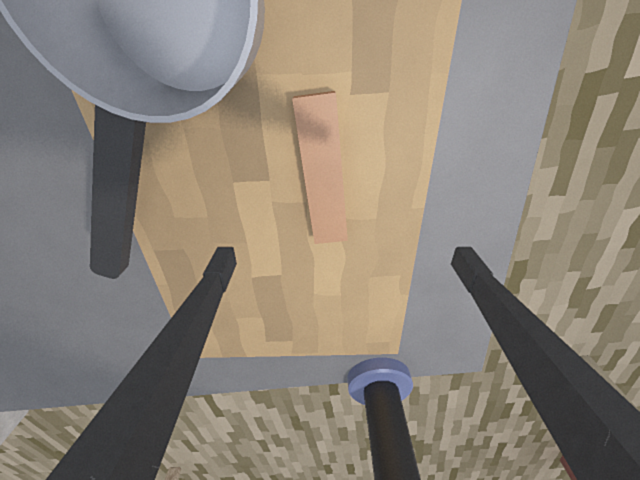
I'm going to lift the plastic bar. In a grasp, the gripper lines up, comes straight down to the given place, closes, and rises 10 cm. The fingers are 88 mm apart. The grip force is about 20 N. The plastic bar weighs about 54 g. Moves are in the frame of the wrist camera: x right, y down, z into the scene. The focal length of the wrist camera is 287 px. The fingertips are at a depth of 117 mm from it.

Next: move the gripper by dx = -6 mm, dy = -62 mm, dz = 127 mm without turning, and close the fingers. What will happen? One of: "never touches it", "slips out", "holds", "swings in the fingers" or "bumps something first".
holds
